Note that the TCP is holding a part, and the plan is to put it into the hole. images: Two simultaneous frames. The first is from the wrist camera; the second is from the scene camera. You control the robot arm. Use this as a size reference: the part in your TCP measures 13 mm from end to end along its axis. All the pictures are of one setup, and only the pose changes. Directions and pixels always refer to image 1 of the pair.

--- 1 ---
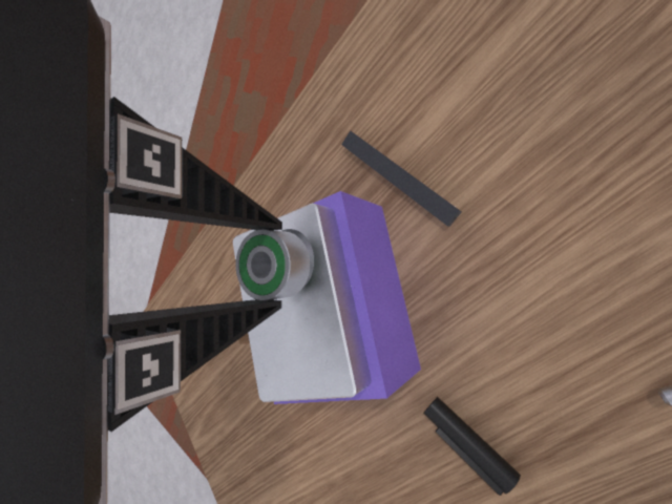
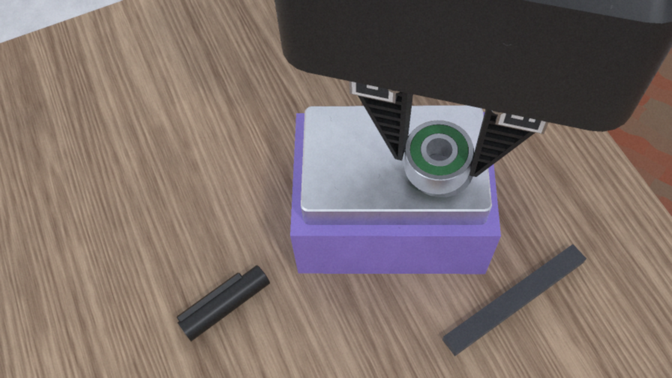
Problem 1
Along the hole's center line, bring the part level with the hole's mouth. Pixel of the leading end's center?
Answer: (291, 264)

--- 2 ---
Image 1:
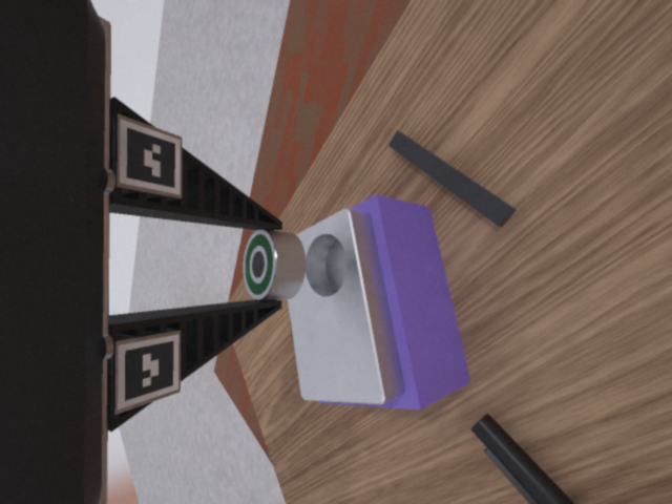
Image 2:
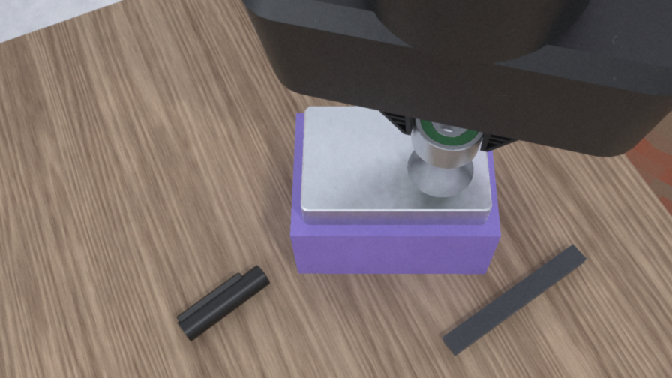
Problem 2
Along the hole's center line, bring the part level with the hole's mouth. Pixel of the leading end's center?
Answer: (320, 266)

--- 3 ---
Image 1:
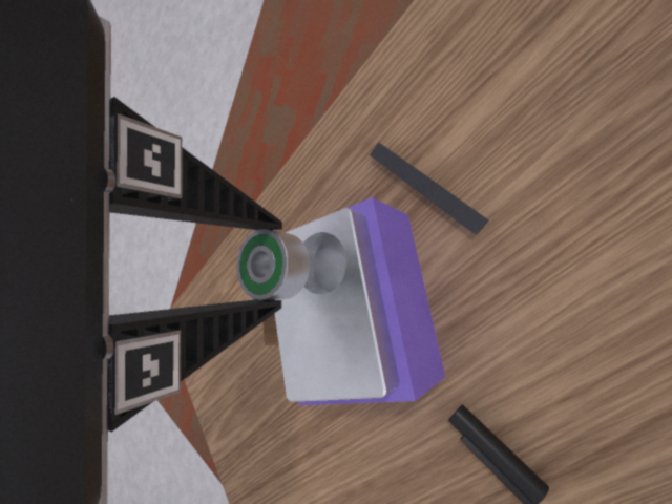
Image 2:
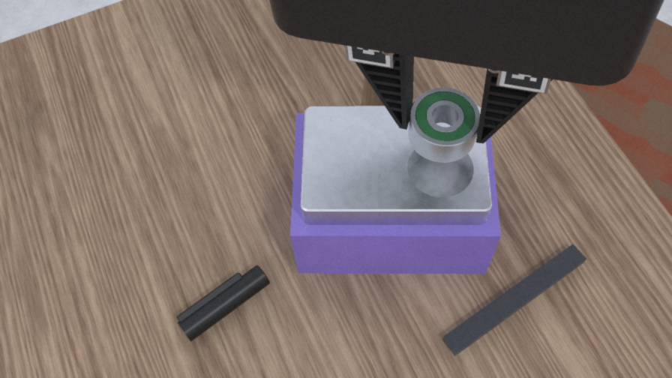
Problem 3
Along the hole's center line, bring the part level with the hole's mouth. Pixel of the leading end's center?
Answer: (308, 268)

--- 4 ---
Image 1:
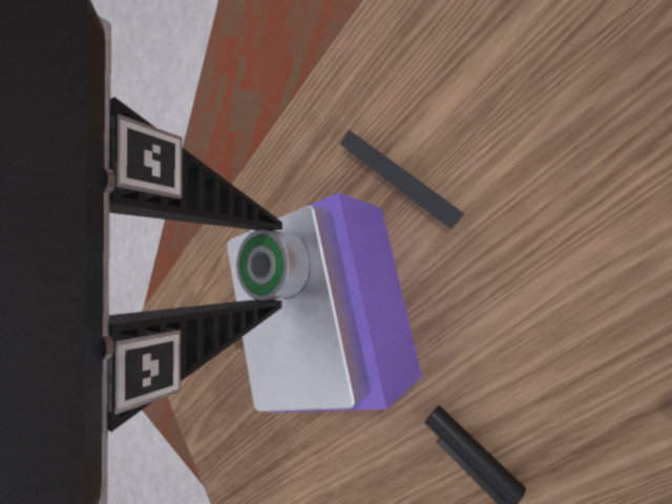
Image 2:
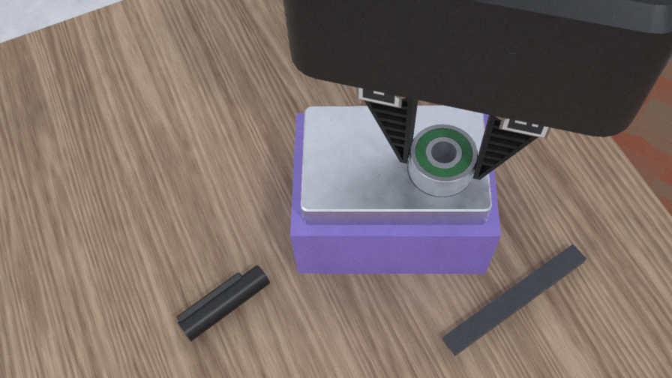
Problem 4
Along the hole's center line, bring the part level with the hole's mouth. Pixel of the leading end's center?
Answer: (283, 265)

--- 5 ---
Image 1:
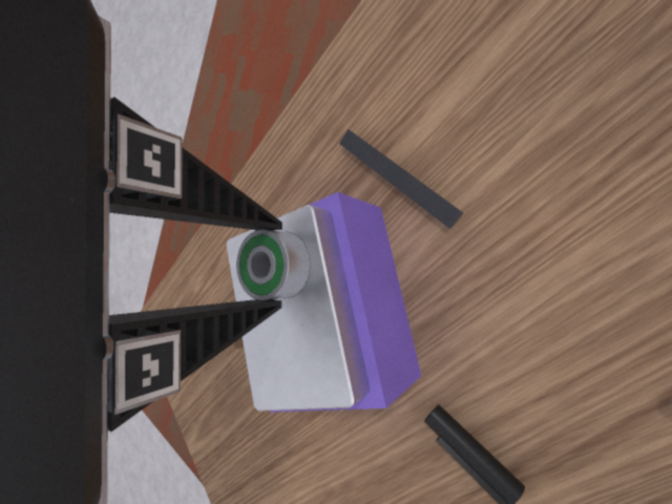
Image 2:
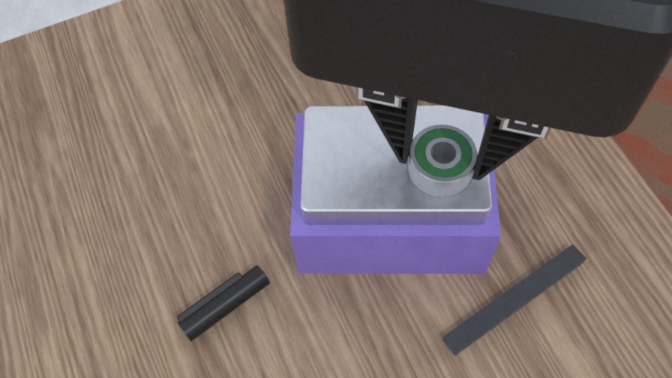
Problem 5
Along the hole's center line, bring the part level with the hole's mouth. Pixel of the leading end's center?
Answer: (283, 265)

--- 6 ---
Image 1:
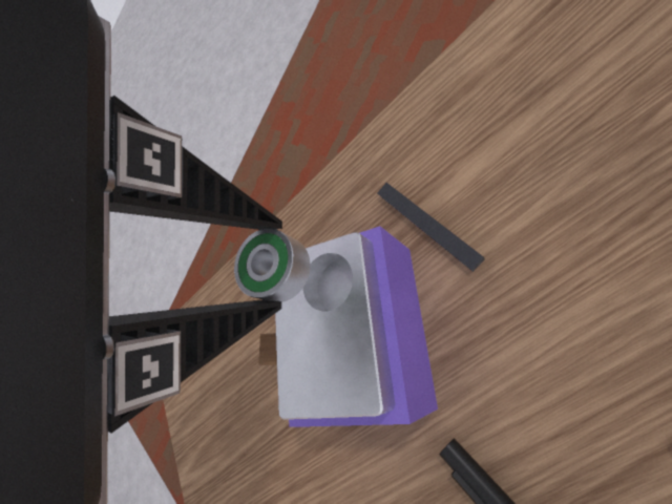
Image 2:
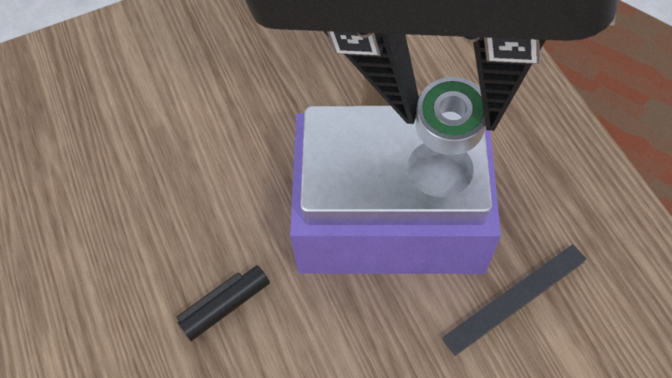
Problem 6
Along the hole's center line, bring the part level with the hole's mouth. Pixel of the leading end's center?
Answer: (315, 280)
